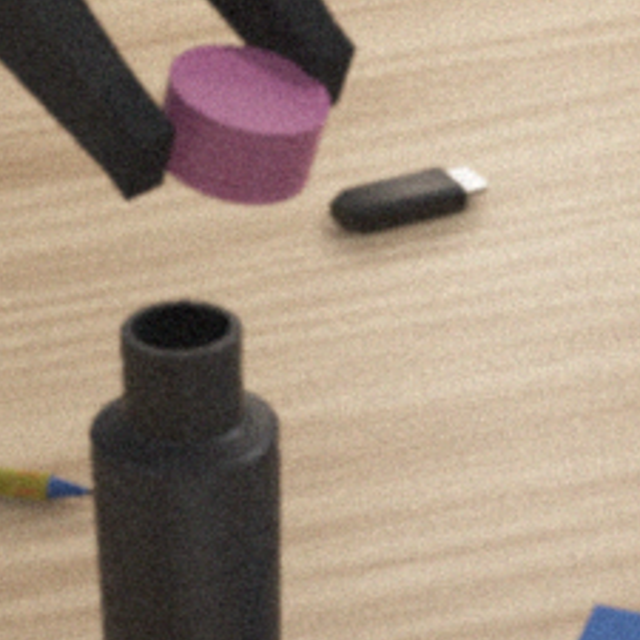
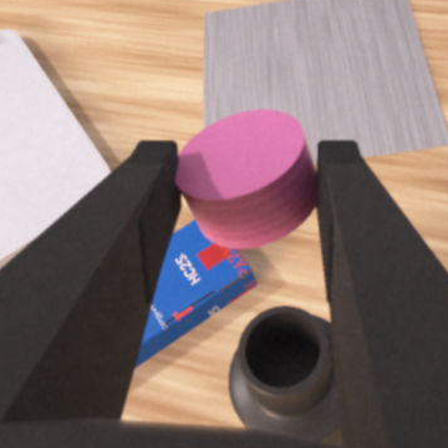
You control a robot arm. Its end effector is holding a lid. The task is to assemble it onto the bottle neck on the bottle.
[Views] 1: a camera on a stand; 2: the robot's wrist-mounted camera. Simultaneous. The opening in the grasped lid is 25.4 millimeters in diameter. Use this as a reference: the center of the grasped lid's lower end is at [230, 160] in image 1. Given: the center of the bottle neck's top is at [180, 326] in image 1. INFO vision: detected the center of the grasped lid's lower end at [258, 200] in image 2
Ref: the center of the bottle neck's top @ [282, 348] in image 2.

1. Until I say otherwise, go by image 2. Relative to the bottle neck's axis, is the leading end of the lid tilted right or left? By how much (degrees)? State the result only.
3° right

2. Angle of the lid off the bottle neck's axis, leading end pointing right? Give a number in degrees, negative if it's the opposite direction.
3

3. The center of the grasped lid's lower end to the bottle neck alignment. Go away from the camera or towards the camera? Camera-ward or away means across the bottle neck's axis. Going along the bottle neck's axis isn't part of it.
towards

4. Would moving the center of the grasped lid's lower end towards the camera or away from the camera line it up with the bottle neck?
towards

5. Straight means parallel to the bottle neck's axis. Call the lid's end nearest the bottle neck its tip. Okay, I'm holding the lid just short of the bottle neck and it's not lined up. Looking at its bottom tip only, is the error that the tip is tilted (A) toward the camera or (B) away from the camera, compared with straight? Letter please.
A

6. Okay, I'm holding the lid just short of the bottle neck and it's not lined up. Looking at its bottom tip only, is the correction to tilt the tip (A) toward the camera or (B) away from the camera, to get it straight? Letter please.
B
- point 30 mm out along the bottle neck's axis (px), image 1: [175, 179]
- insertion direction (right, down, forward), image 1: [0.05, 0.80, 0.60]
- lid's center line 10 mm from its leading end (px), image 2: [244, 166]
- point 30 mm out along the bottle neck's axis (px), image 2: [263, 301]
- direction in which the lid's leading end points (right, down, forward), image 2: [0.28, 0.74, 0.61]
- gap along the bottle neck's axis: 40 mm
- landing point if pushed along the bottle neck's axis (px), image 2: [283, 279]
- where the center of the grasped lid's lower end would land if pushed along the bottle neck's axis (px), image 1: [234, 366]

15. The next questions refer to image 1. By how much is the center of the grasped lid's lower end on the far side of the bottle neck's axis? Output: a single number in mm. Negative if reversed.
-16
